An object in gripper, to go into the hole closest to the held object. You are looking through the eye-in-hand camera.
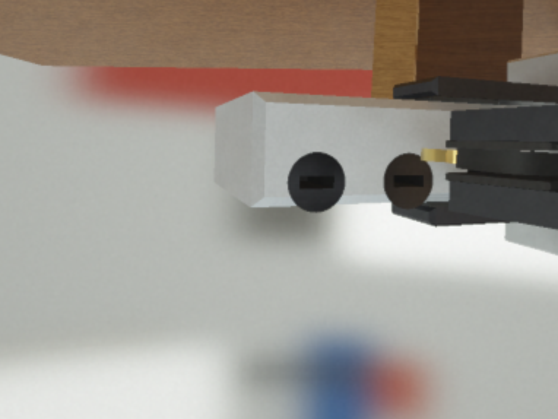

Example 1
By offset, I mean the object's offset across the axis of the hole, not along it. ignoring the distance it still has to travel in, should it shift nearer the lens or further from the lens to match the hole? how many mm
further from the lens, 2 mm
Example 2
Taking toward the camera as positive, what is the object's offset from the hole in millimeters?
2 mm
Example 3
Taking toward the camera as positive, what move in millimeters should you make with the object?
-2 mm
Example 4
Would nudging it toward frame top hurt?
Yes
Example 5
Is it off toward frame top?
Yes
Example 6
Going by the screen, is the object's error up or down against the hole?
The error is up on the screen.
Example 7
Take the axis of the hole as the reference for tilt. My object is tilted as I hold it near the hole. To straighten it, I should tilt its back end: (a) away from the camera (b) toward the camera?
b
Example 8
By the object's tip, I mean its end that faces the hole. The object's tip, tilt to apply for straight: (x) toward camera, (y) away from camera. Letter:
y
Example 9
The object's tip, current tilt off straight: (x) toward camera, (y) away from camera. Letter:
x
